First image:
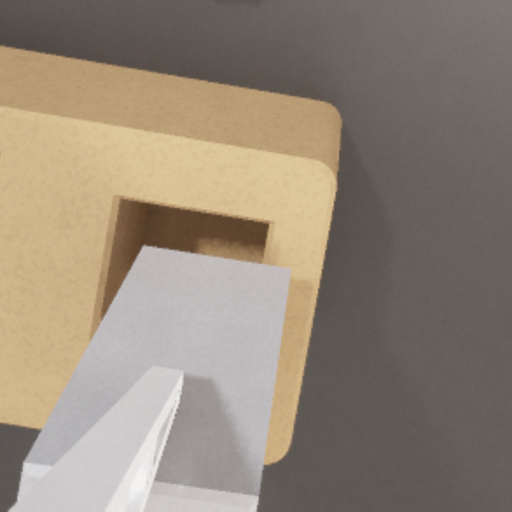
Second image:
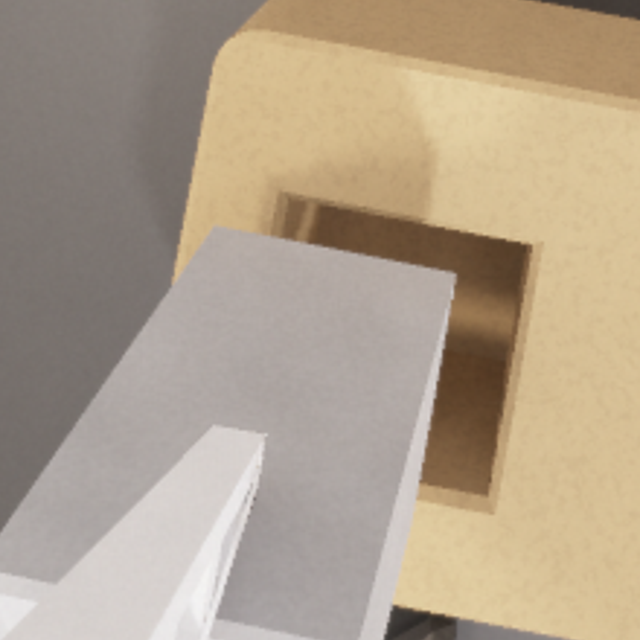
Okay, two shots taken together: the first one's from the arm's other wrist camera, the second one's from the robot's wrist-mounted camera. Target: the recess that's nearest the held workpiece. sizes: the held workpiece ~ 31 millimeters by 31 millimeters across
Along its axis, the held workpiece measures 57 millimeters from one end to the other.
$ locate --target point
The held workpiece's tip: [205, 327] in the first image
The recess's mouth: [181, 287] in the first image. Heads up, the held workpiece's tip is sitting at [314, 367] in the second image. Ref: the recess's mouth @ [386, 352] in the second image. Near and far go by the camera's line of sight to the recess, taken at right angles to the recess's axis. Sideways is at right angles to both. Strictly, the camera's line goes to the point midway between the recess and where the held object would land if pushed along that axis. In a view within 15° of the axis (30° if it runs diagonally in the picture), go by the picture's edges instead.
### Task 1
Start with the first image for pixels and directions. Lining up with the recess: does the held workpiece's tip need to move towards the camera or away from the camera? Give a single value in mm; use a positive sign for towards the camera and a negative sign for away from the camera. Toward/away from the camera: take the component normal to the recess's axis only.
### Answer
0.3
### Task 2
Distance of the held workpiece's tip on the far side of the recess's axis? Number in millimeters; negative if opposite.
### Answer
0.3
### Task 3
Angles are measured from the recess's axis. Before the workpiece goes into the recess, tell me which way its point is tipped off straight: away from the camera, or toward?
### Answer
Away
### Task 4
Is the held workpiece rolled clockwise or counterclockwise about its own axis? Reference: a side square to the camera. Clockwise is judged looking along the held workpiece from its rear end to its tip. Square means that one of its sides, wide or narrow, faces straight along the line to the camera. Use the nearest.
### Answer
counterclockwise
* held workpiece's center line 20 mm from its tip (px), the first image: [183, 396]
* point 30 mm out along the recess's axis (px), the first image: [139, 386]
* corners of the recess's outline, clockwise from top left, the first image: [118, 201], [268, 226], [243, 372], [93, 347]
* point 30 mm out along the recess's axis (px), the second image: [337, 508]
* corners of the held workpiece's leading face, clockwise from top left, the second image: [222, 230], [449, 275], [408, 505], [181, 458]
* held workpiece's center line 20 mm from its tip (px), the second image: [267, 478]
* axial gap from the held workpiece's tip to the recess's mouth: 9.2 mm
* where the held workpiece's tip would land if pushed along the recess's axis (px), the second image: [331, 327]
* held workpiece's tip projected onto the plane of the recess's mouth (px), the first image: [214, 300]
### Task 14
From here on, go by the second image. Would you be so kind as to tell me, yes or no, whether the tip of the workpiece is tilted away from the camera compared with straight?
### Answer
No
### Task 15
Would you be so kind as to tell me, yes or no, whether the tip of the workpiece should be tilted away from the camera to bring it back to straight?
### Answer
Yes
